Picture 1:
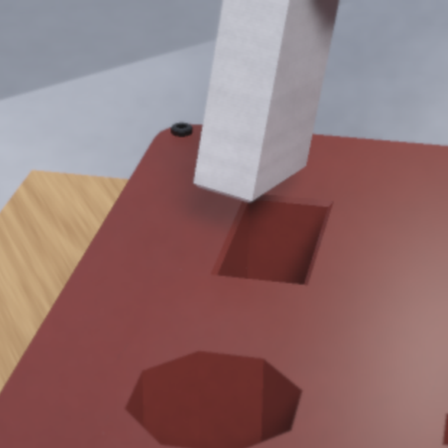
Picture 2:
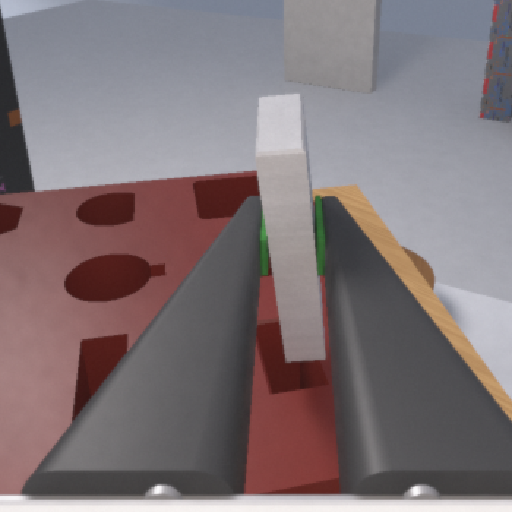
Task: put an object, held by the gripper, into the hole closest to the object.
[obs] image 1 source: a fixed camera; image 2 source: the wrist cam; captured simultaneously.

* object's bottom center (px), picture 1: (251,177)
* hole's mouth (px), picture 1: (274,236)
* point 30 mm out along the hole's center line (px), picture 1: (279,90)
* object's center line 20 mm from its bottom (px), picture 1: (270,75)
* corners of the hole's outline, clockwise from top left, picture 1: (249,194), (328,202), (303,282), (216,272)
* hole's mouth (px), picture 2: (287,351)
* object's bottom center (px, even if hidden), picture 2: (304,325)
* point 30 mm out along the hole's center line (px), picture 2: (287,274)
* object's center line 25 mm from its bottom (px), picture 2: (298,268)
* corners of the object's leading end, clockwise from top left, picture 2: (288,295), (319,293), (323,359), (288,361)
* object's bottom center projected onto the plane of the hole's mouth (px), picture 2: (304,352)
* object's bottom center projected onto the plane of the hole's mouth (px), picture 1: (250,228)
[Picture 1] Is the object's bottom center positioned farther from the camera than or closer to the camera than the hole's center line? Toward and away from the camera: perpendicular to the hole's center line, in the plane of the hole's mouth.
farther
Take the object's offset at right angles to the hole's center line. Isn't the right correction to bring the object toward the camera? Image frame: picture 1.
Yes
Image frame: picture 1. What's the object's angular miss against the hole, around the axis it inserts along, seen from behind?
13 degrees clockwise
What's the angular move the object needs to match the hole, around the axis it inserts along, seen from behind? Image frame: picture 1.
13 degrees counterclockwise
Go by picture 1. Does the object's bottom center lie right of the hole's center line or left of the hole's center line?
left
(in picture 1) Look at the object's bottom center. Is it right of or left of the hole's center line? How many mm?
4.9 mm left
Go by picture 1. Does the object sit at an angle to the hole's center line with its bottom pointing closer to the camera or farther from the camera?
closer
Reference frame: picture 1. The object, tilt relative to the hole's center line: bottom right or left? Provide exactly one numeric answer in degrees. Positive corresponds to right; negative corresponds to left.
-9
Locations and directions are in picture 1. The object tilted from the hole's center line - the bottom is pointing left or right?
left
